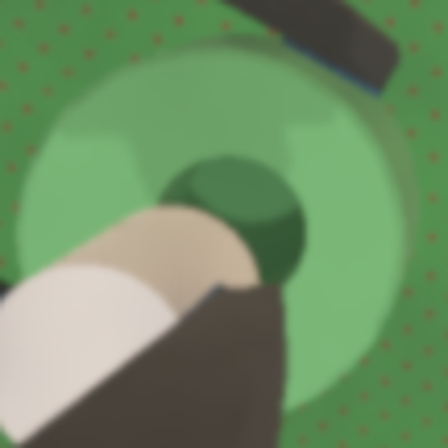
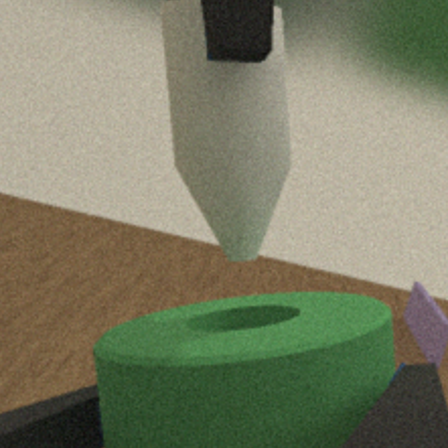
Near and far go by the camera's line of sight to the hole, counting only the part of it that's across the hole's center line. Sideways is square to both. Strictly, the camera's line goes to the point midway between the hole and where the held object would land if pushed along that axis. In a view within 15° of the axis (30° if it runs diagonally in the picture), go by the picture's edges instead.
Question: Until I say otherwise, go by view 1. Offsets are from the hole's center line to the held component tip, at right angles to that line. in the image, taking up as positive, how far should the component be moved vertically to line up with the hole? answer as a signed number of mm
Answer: +0.8 mm
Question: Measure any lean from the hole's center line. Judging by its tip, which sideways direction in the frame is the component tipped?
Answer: Right
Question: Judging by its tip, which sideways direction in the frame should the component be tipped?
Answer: Left
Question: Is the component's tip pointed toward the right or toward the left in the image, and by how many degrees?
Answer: Toward the right, 2.3°
